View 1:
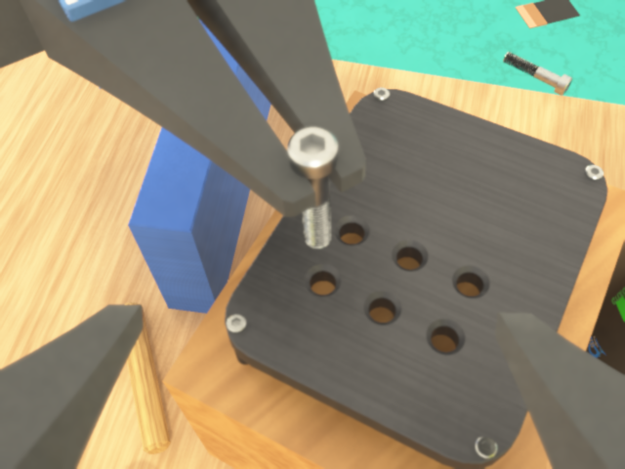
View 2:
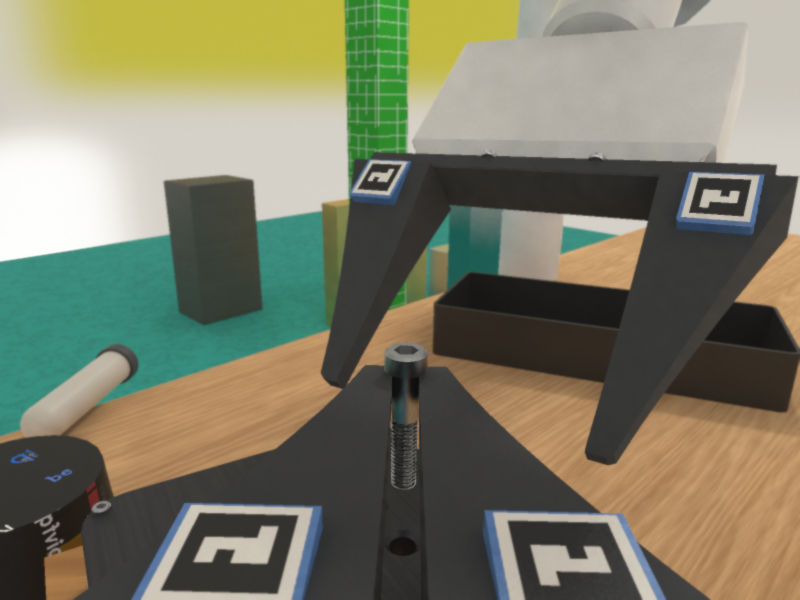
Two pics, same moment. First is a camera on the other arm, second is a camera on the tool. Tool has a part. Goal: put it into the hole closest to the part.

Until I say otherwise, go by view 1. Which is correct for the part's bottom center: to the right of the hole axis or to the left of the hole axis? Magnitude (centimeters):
0.08 cm left

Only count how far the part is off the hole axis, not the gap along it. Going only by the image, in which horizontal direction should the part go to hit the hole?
Rightward

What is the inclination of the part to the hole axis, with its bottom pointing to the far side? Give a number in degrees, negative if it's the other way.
0

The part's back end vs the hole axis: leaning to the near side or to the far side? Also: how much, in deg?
0°

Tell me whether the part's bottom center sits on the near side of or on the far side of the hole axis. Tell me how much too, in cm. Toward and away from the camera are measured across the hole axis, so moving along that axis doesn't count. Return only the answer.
0.14 cm to the far side

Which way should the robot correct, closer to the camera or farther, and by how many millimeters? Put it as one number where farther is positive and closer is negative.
-1.4 mm
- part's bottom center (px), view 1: (318, 238)
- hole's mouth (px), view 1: (322, 280)
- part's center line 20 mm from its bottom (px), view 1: (314, 186)
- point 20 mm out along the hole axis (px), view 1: (321, 238)
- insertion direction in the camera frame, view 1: [0.03, 0.52, 0.85]
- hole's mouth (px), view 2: (402, 542)
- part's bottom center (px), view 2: (403, 482)
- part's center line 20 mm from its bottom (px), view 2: (405, 406)
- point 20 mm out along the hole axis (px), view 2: (403, 472)
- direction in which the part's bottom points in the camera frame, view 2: [-0.02, 0.95, 0.33]
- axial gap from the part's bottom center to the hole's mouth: 1.81 cm
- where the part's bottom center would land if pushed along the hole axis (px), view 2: (402, 546)
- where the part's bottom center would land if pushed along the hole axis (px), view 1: (319, 275)
